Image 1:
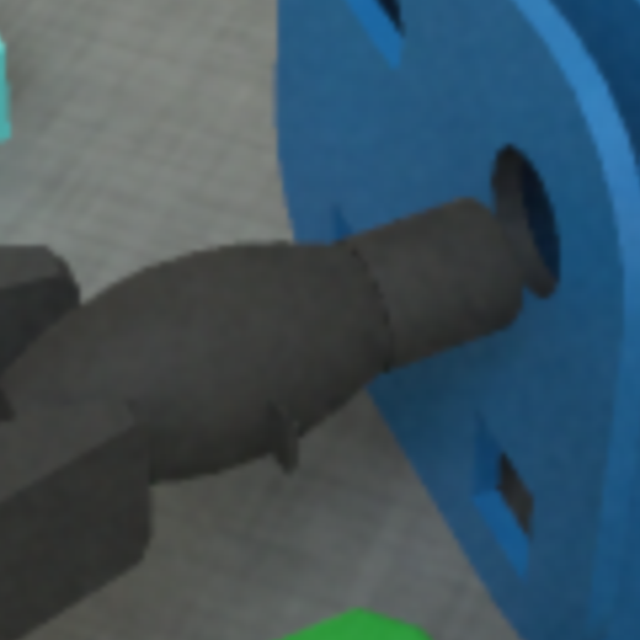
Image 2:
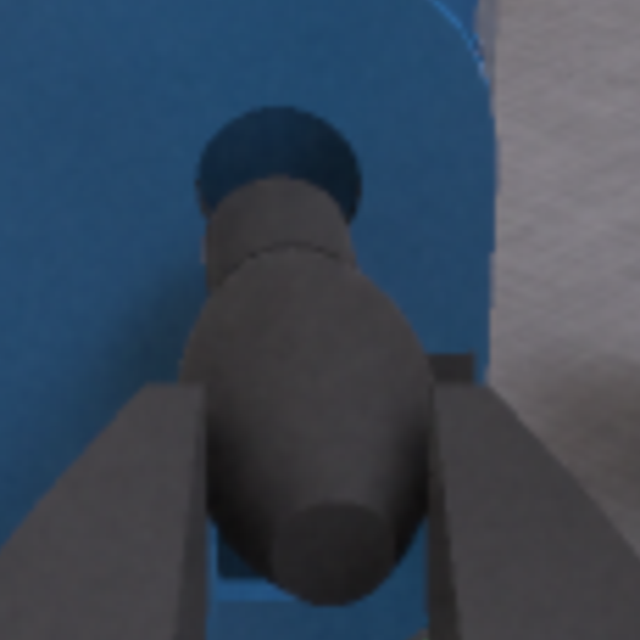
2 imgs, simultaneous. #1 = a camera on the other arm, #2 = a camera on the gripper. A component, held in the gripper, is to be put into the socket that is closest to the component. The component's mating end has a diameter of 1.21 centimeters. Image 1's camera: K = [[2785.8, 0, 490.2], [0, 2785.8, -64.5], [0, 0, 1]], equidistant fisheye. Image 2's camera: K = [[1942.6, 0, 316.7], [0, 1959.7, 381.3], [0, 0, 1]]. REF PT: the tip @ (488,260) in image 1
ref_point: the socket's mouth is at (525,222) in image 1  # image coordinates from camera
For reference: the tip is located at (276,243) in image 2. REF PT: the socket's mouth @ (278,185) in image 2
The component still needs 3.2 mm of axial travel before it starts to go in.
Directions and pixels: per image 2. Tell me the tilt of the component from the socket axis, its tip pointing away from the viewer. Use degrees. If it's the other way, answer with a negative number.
-0.2

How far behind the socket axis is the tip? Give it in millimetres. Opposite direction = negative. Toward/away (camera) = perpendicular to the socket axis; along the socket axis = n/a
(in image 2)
3.7

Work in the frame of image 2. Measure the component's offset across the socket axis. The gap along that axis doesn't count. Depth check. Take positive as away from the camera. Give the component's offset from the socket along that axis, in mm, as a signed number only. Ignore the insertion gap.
+3.7

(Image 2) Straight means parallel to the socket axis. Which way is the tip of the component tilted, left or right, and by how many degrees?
Left, 5.6 degrees

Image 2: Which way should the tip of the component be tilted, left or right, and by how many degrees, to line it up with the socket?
Right, 5.6 degrees

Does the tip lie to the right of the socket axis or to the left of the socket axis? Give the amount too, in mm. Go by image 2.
0.0 mm
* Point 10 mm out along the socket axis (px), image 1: (419,250)
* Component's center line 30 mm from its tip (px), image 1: (176,372)
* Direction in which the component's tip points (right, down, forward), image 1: [0.86, -0.26, 0.44]
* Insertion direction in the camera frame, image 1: [0.90, -0.20, 0.37]
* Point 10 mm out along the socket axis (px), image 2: (276,236)
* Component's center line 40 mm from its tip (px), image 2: (325,509)
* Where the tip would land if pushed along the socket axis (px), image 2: (276,226)
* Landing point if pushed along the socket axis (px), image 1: (521,251)
